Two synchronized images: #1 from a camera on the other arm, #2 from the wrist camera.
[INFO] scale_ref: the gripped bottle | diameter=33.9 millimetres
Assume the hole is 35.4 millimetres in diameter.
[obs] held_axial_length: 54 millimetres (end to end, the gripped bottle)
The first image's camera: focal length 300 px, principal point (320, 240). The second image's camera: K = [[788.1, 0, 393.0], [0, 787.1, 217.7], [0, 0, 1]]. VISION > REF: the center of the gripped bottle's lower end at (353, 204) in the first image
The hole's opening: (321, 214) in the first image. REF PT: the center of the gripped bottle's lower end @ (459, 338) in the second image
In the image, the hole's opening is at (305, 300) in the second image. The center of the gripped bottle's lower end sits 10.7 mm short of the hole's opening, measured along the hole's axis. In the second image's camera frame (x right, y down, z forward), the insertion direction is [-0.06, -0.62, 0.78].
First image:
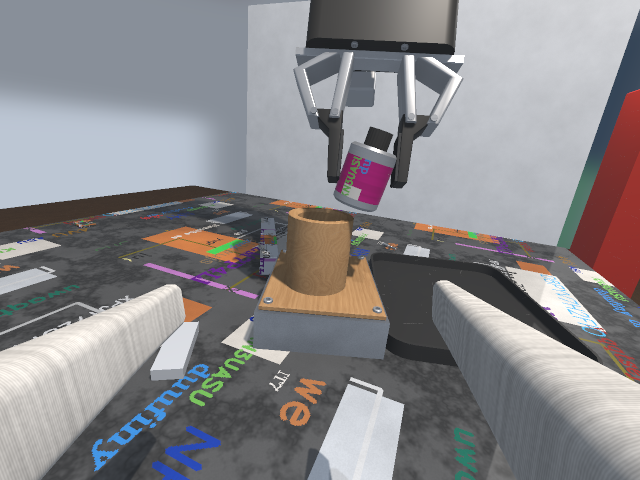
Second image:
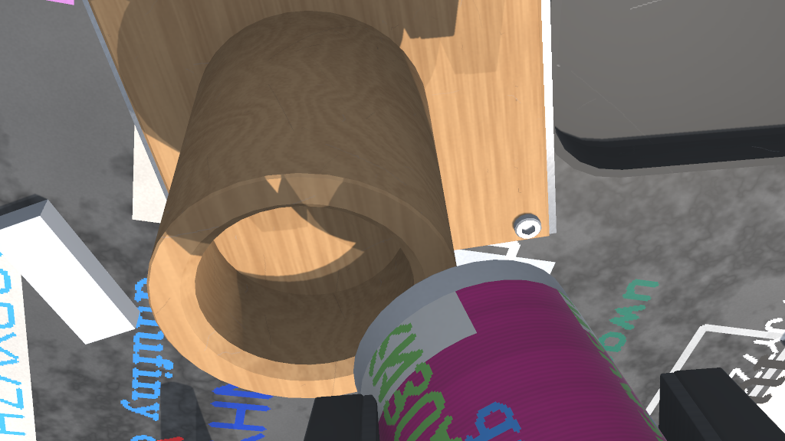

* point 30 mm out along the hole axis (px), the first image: (324, 174)
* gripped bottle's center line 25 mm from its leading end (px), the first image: (366, 171)
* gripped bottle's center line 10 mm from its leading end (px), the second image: (484, 389)
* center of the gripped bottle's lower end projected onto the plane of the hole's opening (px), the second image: (451, 289)
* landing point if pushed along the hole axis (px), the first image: (352, 218)
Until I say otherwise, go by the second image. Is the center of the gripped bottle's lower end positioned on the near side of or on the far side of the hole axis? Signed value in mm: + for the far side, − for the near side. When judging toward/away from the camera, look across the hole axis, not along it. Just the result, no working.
-0.5
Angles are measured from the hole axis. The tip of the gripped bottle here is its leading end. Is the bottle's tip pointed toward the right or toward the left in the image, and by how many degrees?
Toward the left, 13°
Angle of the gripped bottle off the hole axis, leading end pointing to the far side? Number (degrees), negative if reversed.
0
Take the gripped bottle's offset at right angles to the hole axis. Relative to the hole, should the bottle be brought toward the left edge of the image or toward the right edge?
It should be brought toward the left edge.
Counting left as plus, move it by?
23.5 mm
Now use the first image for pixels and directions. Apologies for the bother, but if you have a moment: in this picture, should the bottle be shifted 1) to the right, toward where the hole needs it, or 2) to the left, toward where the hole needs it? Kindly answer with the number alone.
2
